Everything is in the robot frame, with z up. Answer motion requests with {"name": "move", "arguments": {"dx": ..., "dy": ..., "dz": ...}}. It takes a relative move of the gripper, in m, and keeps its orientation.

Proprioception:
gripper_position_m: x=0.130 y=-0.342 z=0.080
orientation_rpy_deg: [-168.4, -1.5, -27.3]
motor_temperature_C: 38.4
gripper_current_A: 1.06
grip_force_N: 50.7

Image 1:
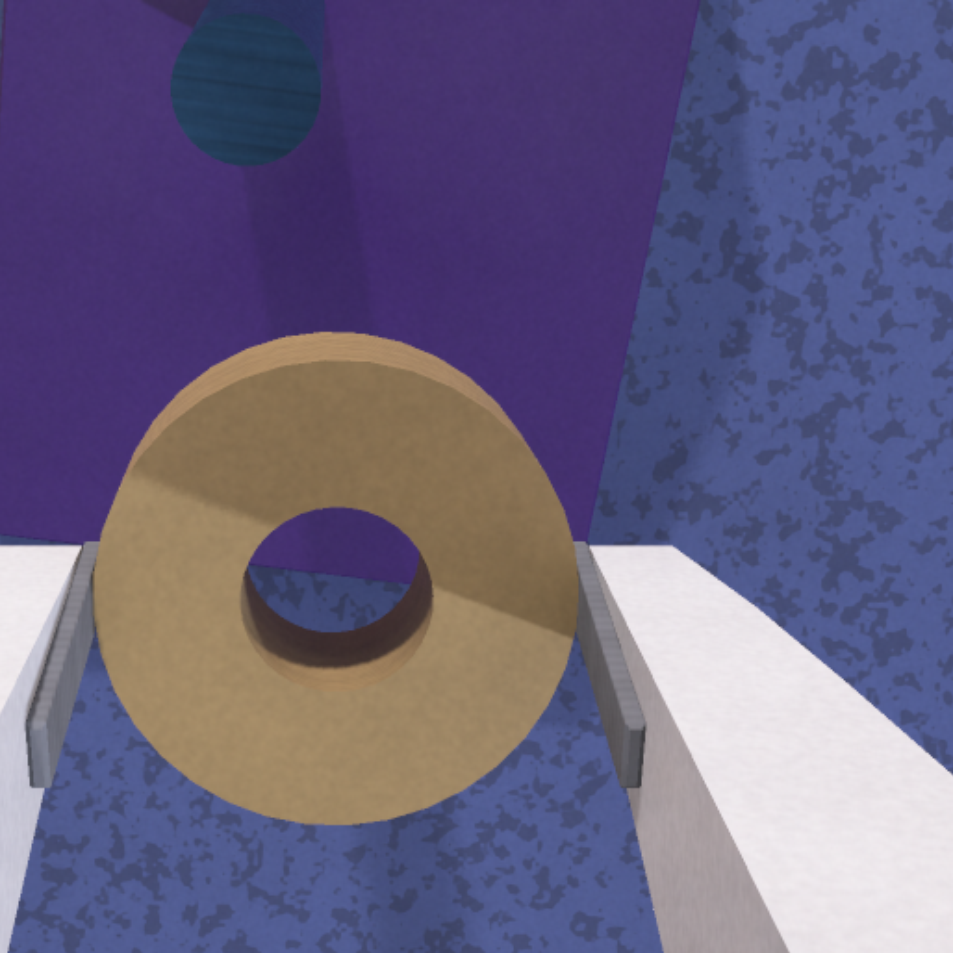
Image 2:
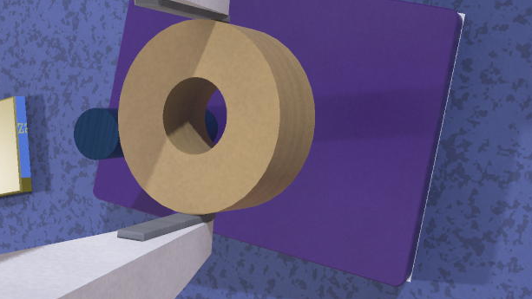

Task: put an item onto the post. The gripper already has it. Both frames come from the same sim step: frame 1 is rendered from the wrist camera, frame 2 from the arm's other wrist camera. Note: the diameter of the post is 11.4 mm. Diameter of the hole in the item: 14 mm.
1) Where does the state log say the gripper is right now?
x=0.130 y=-0.342 z=0.080
